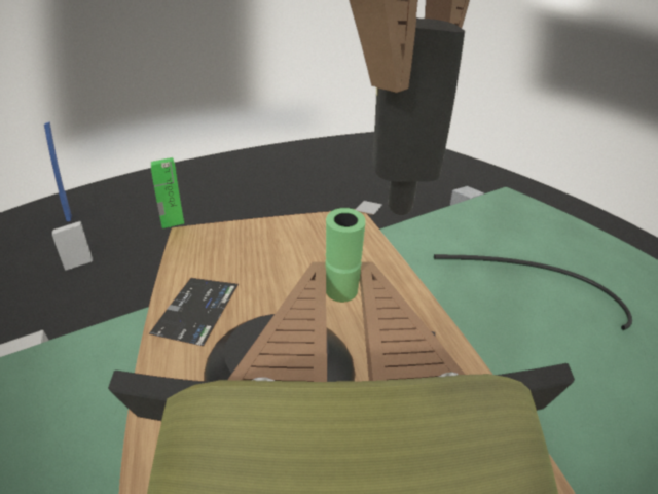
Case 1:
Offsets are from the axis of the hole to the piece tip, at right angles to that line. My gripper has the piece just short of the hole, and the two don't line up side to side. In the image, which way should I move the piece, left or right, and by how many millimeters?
Left, 14 mm
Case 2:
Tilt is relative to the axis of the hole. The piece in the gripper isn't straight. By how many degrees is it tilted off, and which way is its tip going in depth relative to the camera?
6.2°, tip away from the camera
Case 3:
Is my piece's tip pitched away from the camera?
Yes.
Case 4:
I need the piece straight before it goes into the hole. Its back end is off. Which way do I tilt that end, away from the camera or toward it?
Away from the camera.
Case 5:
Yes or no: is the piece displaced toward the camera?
Yes
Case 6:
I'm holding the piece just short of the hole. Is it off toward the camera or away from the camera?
It's off toward the camera.
